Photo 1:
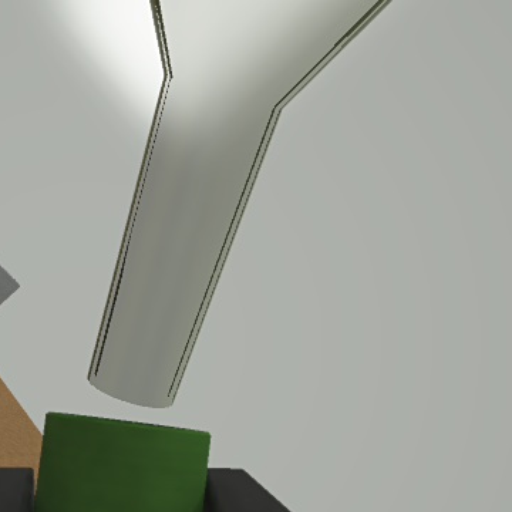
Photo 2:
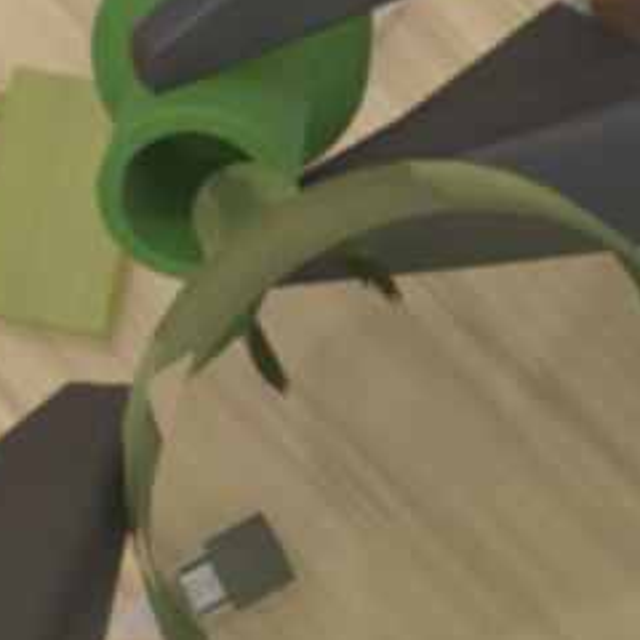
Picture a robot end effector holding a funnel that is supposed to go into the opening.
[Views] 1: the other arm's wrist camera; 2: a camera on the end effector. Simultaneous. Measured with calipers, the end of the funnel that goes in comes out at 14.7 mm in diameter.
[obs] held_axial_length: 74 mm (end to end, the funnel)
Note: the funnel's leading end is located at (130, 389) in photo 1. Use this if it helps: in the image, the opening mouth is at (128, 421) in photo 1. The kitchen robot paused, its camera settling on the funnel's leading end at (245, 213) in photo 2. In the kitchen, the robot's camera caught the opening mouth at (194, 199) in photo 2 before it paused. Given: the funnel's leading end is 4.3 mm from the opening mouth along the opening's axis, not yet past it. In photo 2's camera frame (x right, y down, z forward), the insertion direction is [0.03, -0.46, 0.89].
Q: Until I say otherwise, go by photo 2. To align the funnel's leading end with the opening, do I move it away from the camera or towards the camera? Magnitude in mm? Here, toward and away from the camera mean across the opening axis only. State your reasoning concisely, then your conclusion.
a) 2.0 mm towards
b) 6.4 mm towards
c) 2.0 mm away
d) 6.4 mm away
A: Photo 2: leading end at (245, 213), opening at (194, 199)
Photo 1: leading end at (130, 389), opening at (128, 421)
Let g be the gap along the axis, d the offset away from photo 2's camera, and s the offset to the right in photo 2
s ≈ 5.9 mm
In photo 2 it looks 0.1 mm out along the axis: 0.48 g + 0.87 d - 0.03 s = 0.1
In photo 1 it looks 4.2 mm out along the axis: 1.0 g - 0.01 s = 4.2
Solving: g = 4.3 mm, d = -2.0 mm
Final answer: c
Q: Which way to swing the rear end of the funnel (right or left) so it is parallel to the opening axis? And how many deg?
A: Left, 13 degrees
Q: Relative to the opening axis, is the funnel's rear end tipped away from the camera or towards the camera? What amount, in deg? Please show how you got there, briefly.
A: Leading end at (245, 213)
50 mm back along its center line: (359, 372)
If it were straight, that would be at (190, 496)
The difference has a component of 133.3 px towards the camera
At about 9.79 px/mm, that's 133.3 / 9.79 = 13.6 mm
Its rear end leans asin(13.6 / 50) = 16° that way, so its leading end points away from the camera
Final answer: Towards, 16 degrees
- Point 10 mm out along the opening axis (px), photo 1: (137, 350)
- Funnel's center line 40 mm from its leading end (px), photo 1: (226, 81)
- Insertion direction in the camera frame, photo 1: [-0.13, 0.99, -0.08]
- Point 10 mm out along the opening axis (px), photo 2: (183, 242)
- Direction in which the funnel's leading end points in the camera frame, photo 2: [-0.25, -0.25, 0.94]
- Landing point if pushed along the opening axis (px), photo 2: (248, 195)
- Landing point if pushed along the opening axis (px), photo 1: (126, 422)
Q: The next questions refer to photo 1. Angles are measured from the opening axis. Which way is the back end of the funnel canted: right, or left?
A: It's canted right.
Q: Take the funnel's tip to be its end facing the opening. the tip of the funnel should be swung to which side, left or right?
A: right
